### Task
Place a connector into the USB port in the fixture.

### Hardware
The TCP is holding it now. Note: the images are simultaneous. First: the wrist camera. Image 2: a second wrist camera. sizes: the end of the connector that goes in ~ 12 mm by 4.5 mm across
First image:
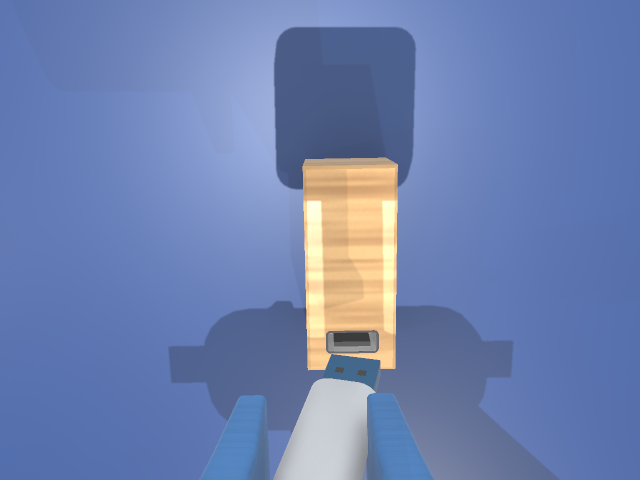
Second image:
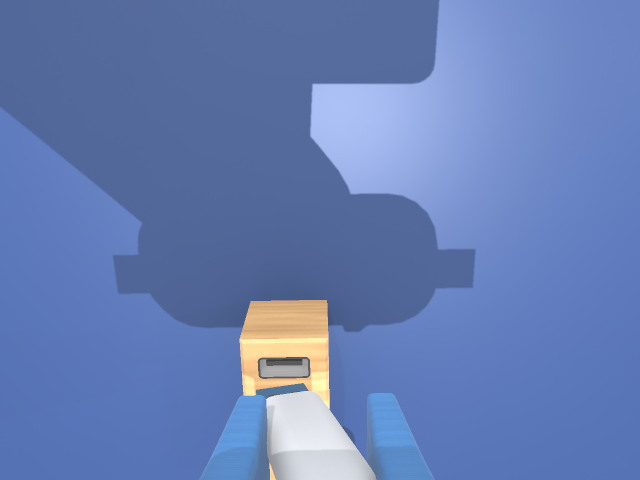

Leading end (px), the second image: [280, 394]

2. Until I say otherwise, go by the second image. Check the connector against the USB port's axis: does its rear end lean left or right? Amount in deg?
13.3° right

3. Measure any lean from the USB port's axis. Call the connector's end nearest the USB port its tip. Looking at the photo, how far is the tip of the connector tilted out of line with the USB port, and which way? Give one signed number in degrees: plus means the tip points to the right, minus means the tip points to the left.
-13.3°
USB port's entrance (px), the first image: [352, 342]
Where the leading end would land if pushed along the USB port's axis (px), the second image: [283, 367]
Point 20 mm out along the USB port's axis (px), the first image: [357, 377]
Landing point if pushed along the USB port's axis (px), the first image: [352, 342]
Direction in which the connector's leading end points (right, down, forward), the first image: [0.26, -0.41, 0.88]
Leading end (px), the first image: [355, 364]

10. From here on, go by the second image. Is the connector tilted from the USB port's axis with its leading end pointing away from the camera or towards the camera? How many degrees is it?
14.4° away

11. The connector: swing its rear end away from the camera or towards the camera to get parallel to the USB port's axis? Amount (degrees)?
14.4° away
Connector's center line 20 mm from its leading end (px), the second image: [298, 430]
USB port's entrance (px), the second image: [284, 367]
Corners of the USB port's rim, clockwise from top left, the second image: [259, 359], [307, 358], [308, 376], [260, 376]
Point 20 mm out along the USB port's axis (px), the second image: [278, 414]
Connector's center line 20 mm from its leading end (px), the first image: [336, 423]
